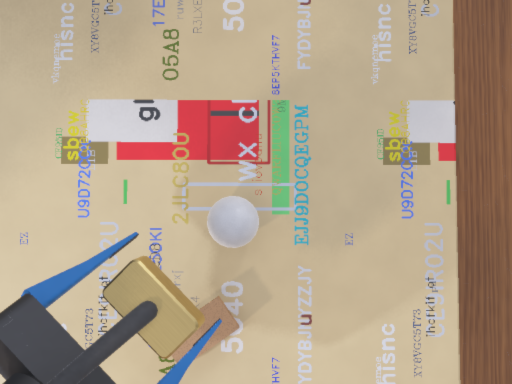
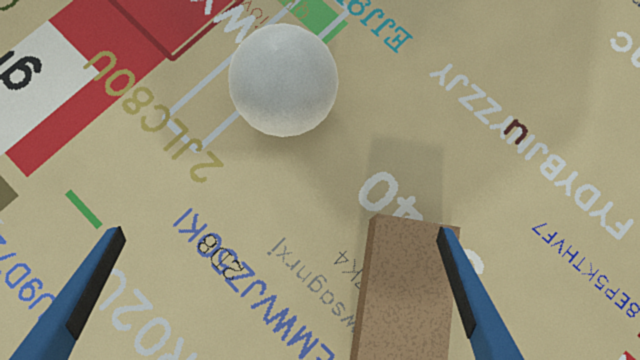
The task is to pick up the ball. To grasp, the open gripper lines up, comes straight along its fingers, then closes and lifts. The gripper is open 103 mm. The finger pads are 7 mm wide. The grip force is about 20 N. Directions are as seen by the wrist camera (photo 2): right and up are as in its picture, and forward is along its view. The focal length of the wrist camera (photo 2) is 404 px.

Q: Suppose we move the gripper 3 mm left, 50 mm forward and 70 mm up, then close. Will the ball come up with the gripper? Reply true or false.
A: true
